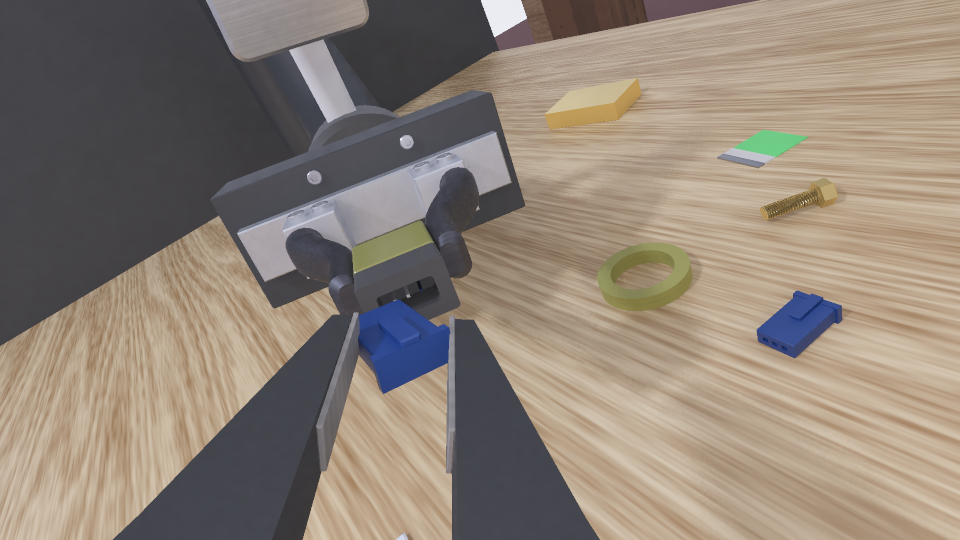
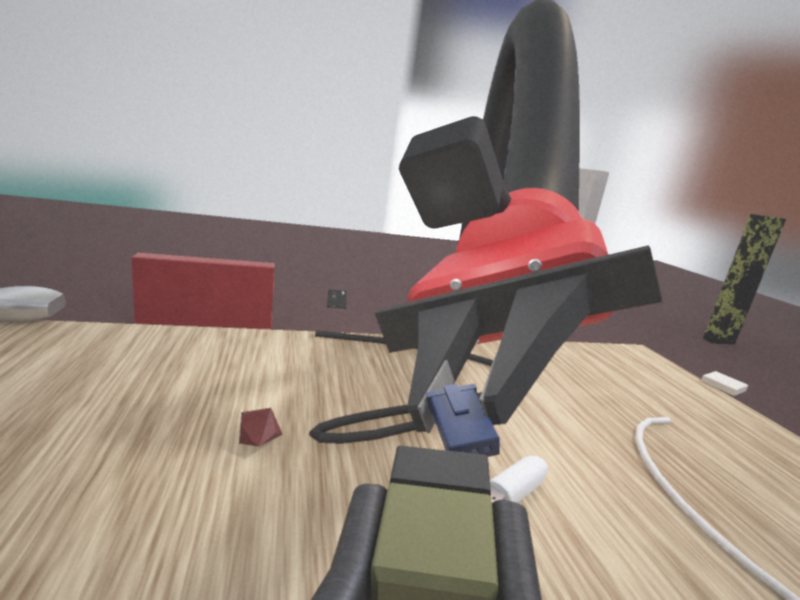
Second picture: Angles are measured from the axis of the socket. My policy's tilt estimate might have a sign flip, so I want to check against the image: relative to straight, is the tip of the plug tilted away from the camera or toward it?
The tip is tilted away from the camera.
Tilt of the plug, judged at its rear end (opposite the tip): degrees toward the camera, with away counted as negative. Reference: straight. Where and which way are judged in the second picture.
3°
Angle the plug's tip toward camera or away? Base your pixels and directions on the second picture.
toward
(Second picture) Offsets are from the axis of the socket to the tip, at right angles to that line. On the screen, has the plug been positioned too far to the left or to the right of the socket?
It has been positioned too far to the right.
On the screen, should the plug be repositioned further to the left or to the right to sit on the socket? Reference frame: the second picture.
It should be repositioned further to the left.
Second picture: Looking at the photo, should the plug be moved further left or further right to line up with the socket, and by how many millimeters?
Further left, 8 mm
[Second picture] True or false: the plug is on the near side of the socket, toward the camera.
True
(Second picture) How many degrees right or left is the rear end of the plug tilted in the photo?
17° left.
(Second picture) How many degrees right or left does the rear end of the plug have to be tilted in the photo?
17° right.
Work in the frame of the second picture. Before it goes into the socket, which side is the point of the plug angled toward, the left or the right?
It's angled toward the right.
